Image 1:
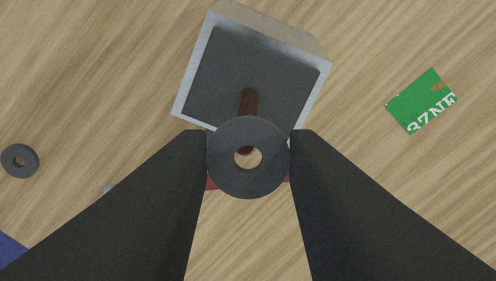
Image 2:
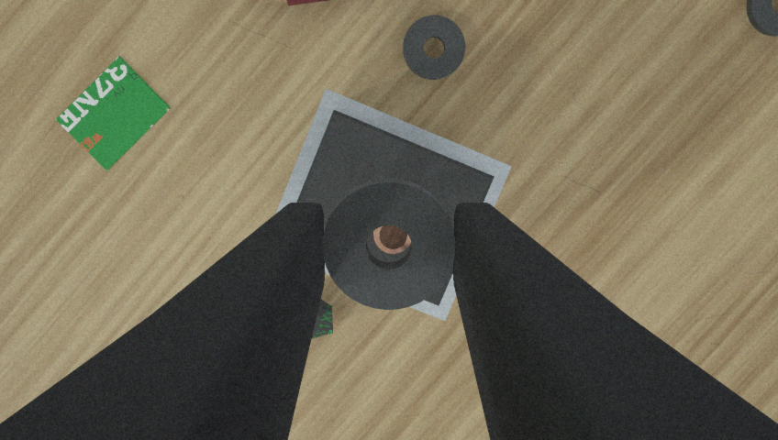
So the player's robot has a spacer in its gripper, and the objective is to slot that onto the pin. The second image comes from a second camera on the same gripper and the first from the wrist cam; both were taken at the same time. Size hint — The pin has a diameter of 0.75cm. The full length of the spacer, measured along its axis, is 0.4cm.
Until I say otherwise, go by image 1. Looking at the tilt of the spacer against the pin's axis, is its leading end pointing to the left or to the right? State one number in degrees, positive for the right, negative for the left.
-1

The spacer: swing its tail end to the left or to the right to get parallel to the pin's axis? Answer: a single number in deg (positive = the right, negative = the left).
-1

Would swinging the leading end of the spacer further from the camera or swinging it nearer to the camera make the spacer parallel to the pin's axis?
Nearer

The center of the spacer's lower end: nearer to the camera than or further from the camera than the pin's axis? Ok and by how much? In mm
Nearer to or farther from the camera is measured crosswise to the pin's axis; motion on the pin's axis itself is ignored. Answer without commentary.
0 mm
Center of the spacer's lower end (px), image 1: (247, 155)
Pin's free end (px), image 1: (245, 145)
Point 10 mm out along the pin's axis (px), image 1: (244, 159)
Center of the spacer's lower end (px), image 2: (389, 241)
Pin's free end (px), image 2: (393, 235)
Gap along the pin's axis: 7 mm
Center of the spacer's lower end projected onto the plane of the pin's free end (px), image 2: (387, 235)
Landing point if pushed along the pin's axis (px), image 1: (248, 145)
